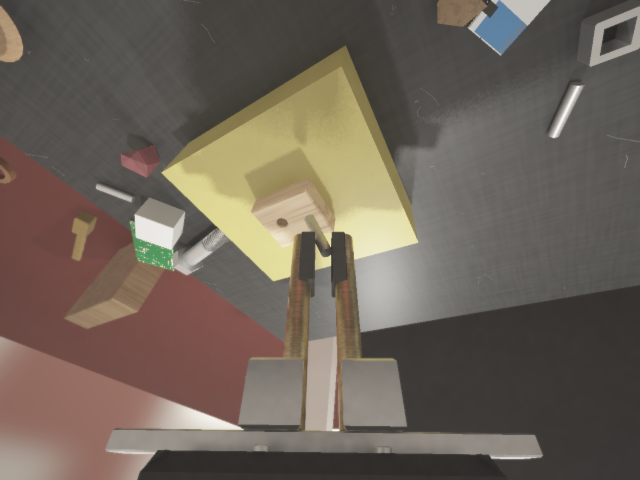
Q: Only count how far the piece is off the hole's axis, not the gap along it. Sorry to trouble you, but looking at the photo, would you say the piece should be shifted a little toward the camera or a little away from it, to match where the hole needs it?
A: away

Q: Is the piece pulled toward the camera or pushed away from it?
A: pulled

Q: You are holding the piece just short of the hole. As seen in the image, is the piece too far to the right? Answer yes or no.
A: Yes

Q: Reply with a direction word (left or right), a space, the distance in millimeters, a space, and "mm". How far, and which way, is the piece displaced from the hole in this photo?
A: right 15.2 mm

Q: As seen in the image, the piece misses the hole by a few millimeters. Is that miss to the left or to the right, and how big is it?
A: To the right, 15.2 mm

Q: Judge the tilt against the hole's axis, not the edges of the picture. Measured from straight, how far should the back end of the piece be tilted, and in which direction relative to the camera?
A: 9°, away from the camera

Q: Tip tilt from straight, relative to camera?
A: 9° away from the camera.

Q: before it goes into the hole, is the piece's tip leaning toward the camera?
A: no

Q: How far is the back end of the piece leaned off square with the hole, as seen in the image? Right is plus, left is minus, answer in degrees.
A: 24°

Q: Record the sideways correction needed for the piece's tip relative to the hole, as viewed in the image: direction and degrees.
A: Right, 24°
